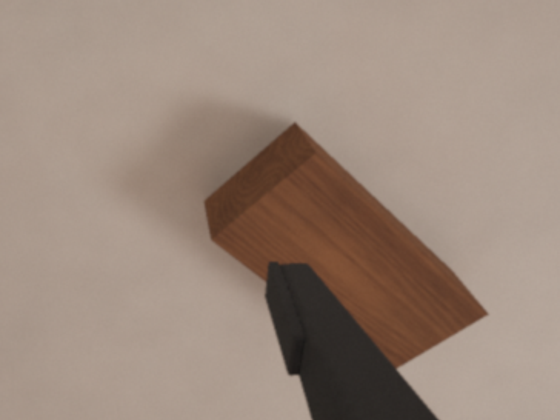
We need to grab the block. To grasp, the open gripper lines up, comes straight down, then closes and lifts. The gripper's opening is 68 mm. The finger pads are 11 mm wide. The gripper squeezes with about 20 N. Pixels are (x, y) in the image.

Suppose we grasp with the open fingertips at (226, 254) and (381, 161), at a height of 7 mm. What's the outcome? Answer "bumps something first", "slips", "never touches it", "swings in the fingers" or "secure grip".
secure grip
